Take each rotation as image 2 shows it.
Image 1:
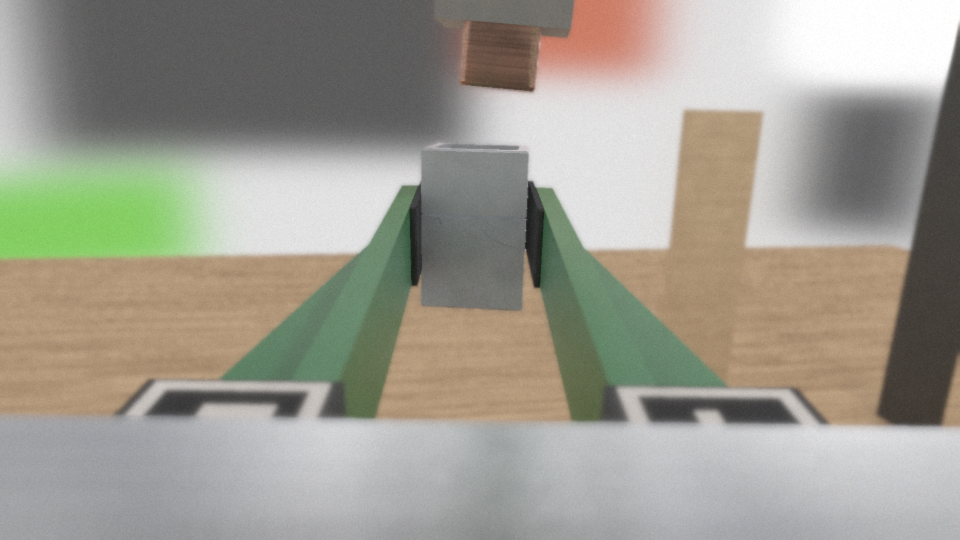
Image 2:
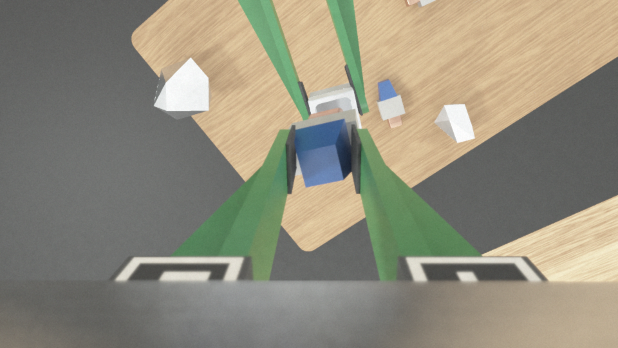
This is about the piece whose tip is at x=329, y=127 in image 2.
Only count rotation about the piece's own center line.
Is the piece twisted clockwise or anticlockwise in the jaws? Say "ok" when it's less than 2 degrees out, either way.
anticlockwise
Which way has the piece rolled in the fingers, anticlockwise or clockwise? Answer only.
anticlockwise
